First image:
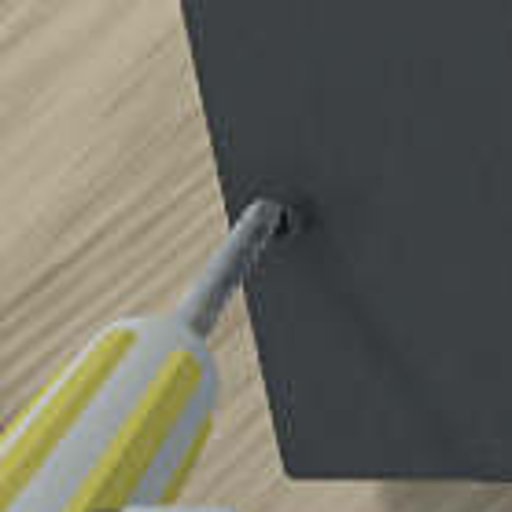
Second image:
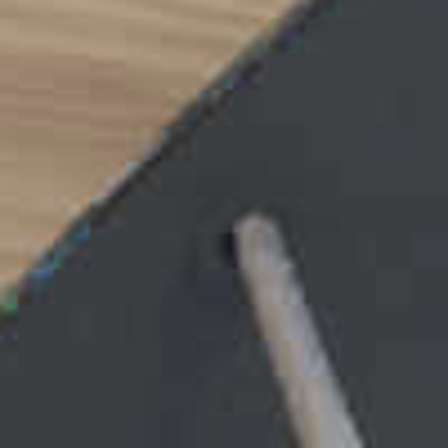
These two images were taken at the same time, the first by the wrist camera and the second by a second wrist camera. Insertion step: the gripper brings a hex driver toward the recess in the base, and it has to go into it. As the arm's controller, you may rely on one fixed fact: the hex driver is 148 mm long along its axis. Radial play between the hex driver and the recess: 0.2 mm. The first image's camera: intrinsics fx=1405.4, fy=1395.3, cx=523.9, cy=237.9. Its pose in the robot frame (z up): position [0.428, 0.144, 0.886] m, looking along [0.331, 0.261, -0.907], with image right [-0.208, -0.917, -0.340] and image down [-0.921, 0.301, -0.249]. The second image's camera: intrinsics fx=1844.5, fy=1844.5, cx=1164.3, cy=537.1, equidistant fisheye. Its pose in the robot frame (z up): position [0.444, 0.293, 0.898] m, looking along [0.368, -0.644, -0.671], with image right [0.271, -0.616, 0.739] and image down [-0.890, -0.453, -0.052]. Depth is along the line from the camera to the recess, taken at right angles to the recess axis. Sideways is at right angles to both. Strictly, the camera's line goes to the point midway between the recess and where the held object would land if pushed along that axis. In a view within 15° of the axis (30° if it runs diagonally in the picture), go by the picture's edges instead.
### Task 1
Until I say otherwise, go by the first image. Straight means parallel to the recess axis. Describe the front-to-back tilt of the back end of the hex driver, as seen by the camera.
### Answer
Leaning toward the camera
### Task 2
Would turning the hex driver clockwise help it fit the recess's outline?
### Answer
No.
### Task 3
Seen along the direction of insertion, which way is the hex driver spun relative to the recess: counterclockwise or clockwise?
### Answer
It's spun clockwise.
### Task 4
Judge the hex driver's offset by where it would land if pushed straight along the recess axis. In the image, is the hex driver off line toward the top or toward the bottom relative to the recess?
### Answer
Toward the top
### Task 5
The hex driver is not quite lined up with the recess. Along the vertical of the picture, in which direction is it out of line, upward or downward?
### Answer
Upward
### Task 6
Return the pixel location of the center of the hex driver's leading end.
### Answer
[265, 213]
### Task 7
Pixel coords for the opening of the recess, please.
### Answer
[274, 224]
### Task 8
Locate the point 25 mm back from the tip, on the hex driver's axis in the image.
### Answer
[237, 254]
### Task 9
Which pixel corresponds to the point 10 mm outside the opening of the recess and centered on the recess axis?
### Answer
[246, 241]
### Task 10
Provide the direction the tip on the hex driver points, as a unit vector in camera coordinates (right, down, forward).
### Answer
[0.00, -0.28, 0.96]
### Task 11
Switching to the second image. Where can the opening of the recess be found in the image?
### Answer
[239, 245]
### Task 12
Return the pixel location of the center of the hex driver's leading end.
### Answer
[254, 234]
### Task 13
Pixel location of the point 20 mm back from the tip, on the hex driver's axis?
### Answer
[279, 306]
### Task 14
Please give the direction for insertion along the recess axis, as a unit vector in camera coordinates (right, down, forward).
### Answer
[-0.40, -0.35, 0.85]
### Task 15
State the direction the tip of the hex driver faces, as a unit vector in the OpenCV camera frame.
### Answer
[-0.54, -0.54, 0.64]
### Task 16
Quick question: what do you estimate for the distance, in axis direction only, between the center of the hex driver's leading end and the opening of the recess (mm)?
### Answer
2
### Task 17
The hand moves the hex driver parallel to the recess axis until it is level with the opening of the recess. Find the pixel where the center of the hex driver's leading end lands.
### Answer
[255, 230]
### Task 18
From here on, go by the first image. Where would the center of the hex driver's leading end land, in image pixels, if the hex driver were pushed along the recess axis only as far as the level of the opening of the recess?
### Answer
[271, 209]
